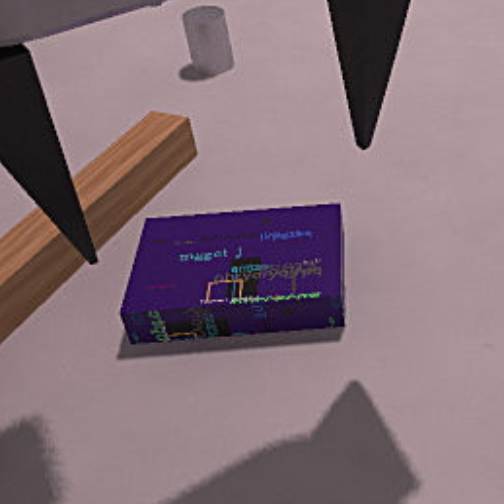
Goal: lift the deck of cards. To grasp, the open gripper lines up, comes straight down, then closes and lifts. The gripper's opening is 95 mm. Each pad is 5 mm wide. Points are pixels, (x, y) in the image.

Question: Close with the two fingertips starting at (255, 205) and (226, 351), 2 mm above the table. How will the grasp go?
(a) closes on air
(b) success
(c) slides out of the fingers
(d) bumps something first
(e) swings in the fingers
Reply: b
